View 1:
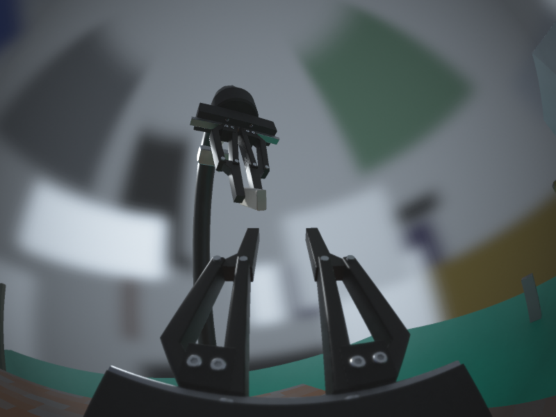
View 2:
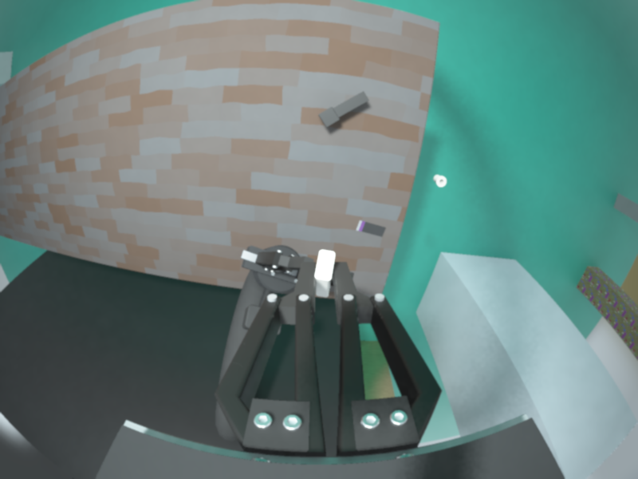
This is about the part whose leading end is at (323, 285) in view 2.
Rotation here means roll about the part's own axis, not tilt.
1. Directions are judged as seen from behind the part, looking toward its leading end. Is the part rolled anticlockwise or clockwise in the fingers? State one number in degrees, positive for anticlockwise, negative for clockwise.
-10
